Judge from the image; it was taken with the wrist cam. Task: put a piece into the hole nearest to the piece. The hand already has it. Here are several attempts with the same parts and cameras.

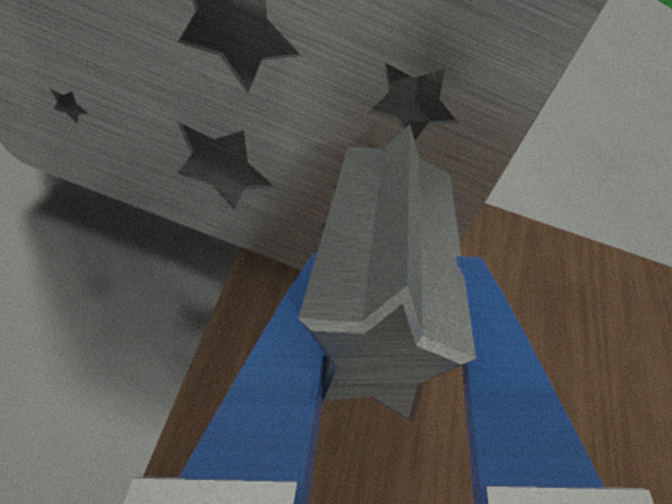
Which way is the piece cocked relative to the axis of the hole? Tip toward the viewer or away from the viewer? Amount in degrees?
away, 18 deg
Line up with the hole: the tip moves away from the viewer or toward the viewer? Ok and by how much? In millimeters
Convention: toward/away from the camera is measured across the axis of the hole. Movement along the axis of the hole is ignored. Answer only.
toward, 1.8 mm
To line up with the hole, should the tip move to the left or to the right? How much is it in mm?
left, 1.7 mm
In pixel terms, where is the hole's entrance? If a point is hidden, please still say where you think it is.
(413, 103)
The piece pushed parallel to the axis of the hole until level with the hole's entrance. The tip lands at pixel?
(417, 112)

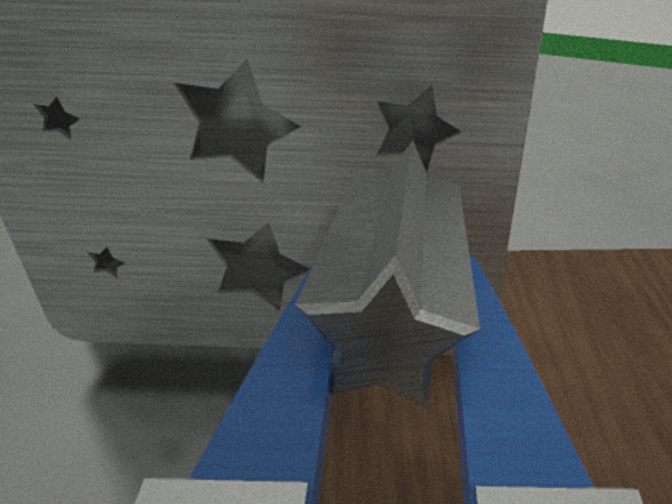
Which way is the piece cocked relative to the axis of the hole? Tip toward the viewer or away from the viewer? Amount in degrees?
away, 9 deg
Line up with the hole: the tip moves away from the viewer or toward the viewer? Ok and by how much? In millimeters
toward, 4.7 mm
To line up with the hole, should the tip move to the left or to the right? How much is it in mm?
right, 1.6 mm
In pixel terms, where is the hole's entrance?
(414, 130)
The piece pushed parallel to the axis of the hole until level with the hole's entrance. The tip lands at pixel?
(408, 148)

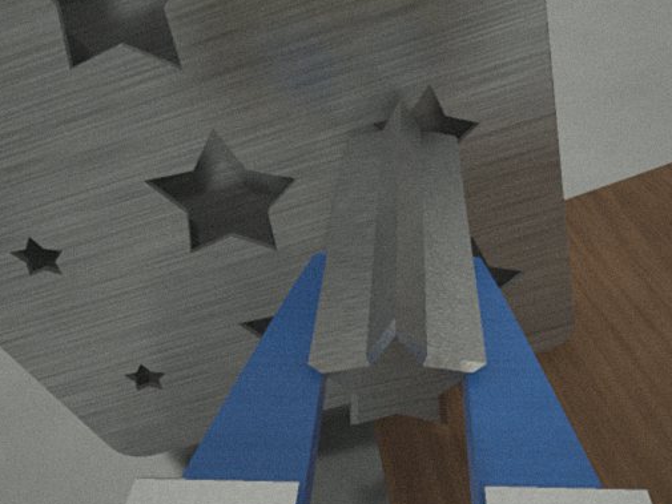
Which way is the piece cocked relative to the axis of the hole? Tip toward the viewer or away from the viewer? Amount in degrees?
0 deg
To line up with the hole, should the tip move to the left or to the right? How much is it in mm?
right, 5.3 mm
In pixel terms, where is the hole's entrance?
(425, 140)
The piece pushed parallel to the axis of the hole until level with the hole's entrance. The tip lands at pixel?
(401, 147)

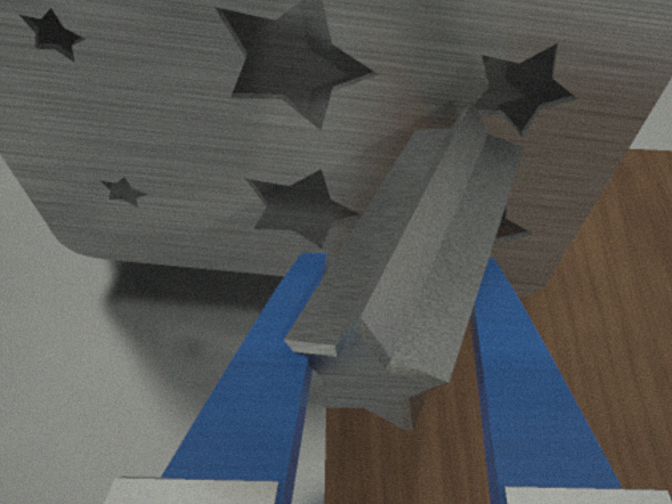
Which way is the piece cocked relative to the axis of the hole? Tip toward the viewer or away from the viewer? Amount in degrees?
away, 16 deg
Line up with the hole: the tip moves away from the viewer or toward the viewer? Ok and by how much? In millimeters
toward, 6.6 mm
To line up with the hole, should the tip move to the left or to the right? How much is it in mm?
right, 11.3 mm
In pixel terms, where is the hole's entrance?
(520, 91)
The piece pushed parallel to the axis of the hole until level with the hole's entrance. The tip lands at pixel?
(467, 124)

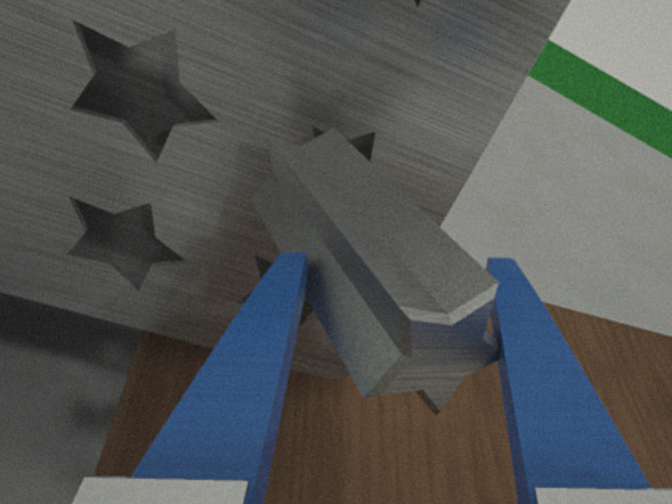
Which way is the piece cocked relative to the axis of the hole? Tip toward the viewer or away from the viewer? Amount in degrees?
away, 14 deg
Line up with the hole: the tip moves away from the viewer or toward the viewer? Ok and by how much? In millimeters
away, 3.2 mm
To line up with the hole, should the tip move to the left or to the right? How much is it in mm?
right, 8.4 mm
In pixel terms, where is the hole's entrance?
(342, 167)
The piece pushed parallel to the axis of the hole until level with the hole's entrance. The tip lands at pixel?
(309, 145)

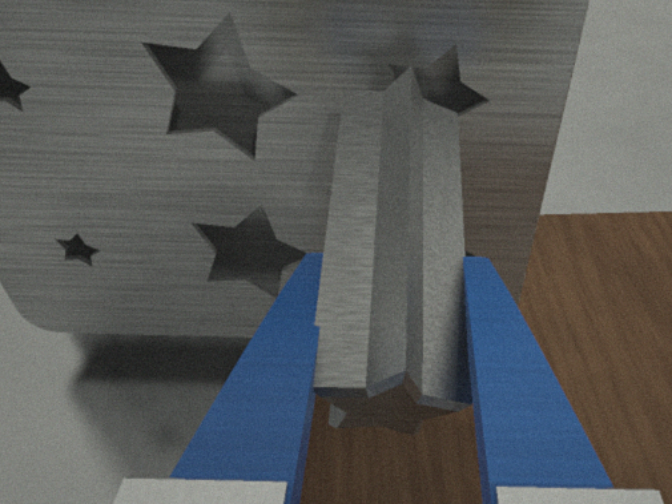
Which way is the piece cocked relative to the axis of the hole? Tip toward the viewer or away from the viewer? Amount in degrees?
toward, 14 deg
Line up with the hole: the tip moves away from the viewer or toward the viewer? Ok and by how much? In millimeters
away, 1.5 mm
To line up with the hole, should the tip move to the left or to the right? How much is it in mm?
right, 7.4 mm
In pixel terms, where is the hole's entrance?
(433, 99)
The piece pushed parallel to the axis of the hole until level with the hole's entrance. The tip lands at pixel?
(398, 93)

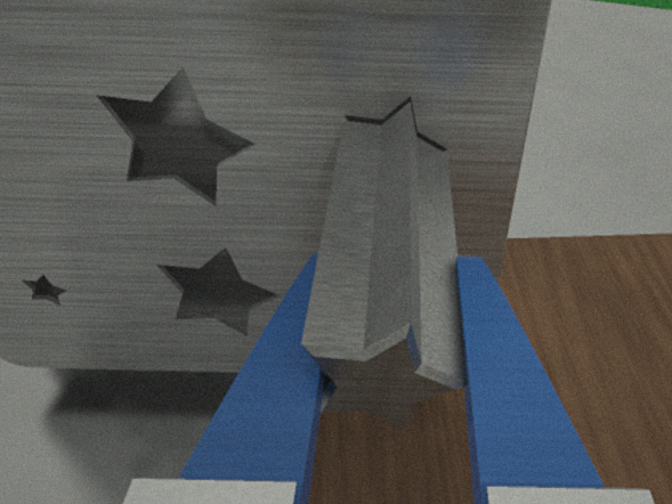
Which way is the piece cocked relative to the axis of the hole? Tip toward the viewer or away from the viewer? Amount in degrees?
0 deg
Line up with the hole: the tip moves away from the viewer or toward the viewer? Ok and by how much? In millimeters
0.0 mm
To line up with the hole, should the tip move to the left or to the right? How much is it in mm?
0.0 mm
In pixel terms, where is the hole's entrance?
(391, 147)
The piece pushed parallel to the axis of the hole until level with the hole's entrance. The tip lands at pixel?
(391, 147)

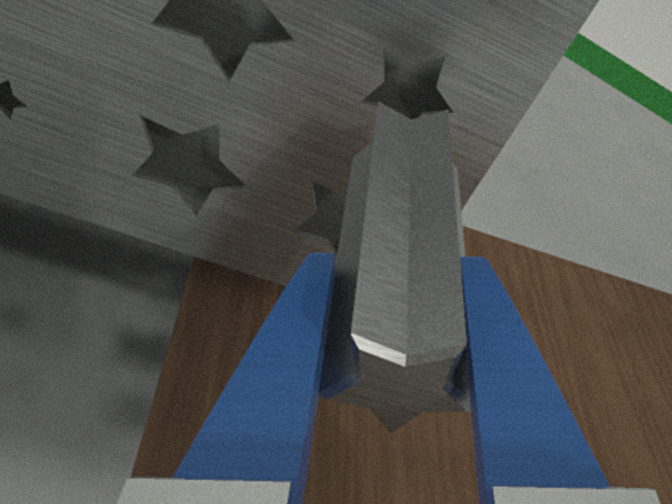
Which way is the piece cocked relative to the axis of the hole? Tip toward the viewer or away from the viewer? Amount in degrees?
0 deg
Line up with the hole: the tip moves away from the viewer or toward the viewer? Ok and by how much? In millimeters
0.0 mm
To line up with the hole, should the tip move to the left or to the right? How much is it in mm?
0.0 mm
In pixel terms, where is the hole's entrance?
(409, 92)
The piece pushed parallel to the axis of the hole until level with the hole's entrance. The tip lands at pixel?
(409, 92)
